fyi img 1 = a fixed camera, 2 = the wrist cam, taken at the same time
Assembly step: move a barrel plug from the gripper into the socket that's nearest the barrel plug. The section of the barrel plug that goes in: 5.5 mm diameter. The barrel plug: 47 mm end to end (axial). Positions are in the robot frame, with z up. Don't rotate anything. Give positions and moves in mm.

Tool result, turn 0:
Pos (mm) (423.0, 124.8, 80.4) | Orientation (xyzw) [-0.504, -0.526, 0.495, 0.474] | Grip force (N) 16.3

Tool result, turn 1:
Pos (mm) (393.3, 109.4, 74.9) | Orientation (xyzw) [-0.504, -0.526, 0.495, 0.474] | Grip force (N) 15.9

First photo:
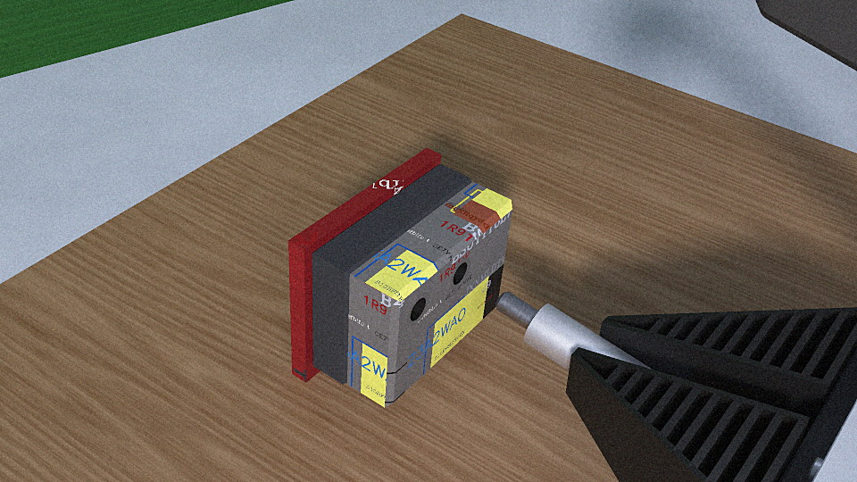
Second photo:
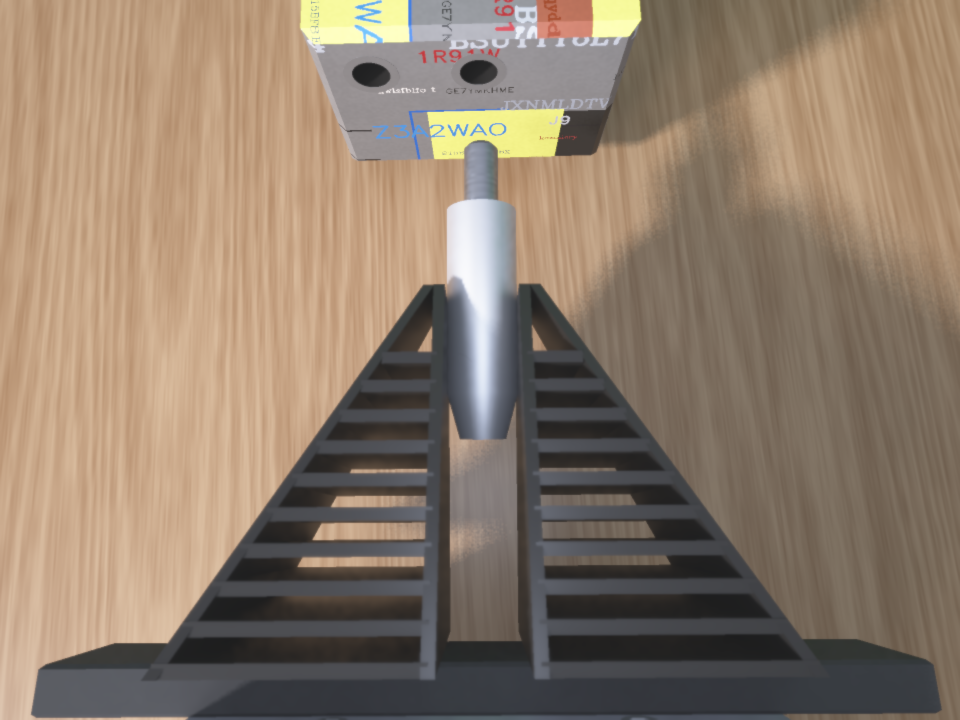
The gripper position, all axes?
(393.3, 109.4, 74.9)

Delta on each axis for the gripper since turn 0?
(-29.7, -15.4, -5.5)
